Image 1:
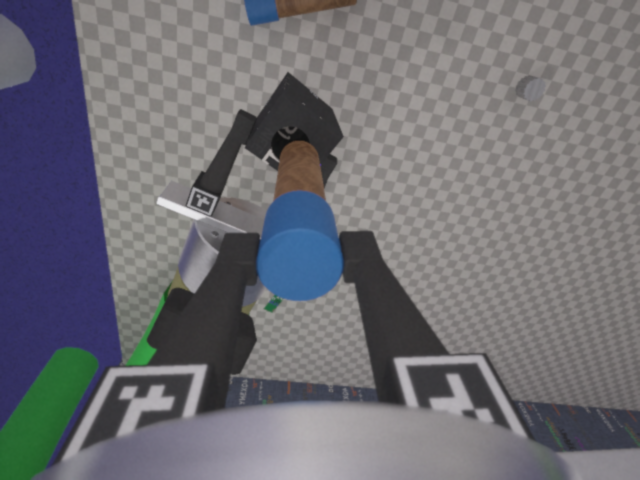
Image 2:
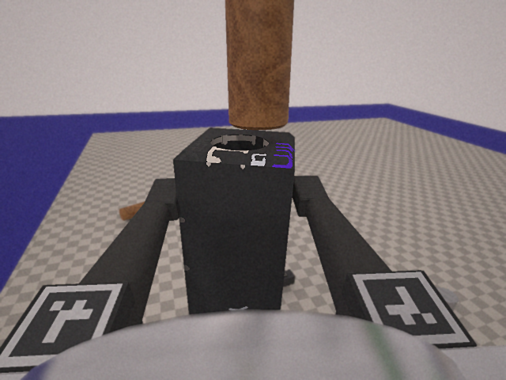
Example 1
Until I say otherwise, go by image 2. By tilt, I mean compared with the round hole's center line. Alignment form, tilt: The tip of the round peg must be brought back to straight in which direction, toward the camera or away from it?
The tip must be brought back 2.2° away from the camera.
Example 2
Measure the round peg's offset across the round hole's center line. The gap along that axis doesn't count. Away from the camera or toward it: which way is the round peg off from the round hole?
toward
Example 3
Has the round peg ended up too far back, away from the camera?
No
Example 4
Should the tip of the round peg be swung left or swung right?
It should be swung left.
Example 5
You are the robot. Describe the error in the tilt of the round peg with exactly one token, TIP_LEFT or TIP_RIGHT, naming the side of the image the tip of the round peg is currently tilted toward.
TIP_RIGHT
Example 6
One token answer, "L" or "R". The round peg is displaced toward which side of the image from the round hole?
R
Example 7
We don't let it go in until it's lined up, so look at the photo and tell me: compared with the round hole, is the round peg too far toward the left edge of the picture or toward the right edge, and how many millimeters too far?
Toward the right edge, 6 mm
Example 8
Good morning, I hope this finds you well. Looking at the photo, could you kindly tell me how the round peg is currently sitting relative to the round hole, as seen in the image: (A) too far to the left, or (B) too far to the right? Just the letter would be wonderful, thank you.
B
